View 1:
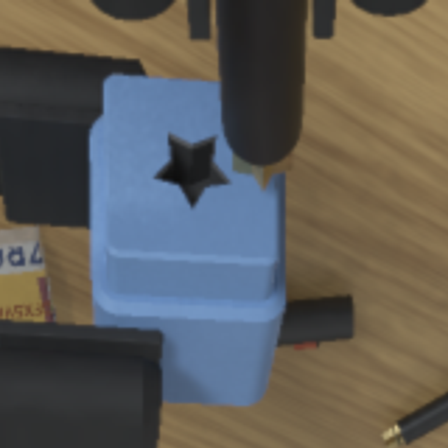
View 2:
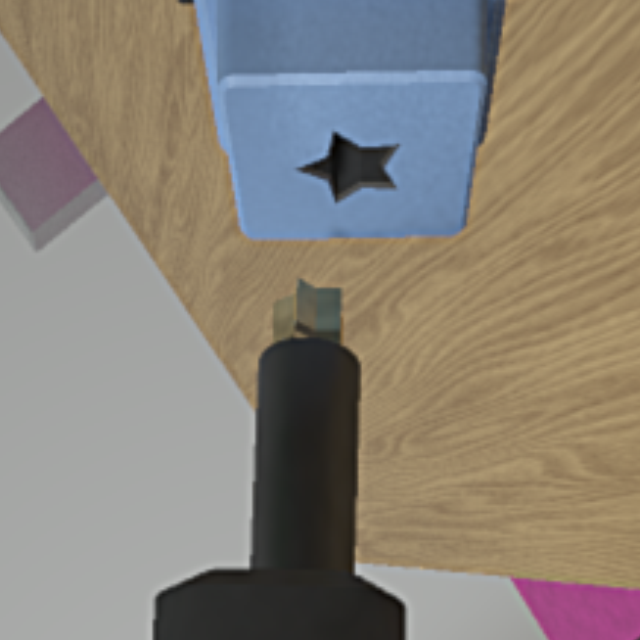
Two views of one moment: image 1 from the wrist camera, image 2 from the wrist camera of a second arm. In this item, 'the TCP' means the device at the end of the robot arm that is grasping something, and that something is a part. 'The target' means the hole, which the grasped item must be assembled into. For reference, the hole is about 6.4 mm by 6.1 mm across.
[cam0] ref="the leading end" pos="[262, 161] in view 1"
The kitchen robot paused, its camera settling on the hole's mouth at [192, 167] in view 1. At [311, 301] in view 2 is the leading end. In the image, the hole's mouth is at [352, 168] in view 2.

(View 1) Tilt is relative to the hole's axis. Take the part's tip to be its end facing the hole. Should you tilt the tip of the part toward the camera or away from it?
toward
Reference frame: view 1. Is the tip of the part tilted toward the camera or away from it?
away
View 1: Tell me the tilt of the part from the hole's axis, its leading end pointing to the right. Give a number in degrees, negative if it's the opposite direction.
6
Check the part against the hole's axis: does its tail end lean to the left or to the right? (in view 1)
left
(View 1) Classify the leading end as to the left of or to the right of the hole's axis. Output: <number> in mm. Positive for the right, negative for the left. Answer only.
6.2
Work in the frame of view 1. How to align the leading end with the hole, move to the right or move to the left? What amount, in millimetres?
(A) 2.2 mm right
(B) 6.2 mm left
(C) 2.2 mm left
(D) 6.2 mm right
B
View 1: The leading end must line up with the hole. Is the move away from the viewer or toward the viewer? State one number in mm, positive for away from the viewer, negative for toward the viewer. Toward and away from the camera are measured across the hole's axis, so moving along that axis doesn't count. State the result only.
2.3
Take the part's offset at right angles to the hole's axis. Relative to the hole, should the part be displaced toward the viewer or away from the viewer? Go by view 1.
Away from the viewer
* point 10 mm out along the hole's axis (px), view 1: [198, 81]
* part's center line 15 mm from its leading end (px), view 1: [261, 23]
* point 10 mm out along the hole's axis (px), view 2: [354, 318]
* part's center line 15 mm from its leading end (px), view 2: [305, 498]
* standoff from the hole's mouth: 5.6 mm
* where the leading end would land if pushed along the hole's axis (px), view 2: [311, 223]
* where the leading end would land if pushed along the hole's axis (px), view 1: [255, 205]
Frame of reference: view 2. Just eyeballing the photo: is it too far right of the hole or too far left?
It's too far left.
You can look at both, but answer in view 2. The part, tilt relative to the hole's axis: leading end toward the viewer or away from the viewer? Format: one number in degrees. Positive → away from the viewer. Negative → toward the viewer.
6
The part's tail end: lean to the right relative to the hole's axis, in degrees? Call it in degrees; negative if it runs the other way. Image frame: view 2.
-2
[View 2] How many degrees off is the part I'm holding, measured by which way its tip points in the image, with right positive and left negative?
2°
